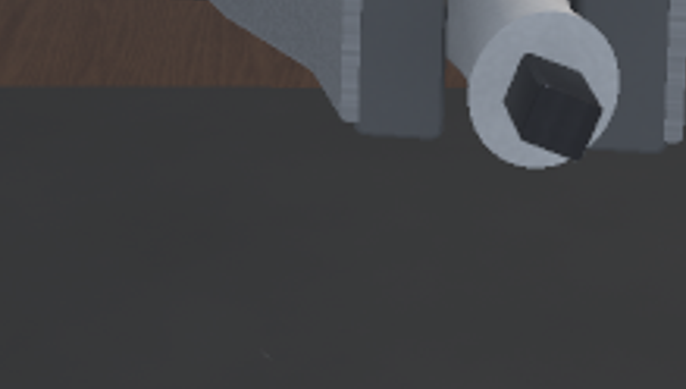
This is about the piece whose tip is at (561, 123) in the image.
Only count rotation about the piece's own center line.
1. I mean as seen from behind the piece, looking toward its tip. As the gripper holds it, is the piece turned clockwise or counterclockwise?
Counterclockwise
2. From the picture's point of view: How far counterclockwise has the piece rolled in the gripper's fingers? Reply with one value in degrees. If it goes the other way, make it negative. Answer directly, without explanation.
-19.2
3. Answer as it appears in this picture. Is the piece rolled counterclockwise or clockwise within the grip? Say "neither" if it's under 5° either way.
Clockwise
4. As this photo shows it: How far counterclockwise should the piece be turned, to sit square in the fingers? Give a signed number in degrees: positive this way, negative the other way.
19.2
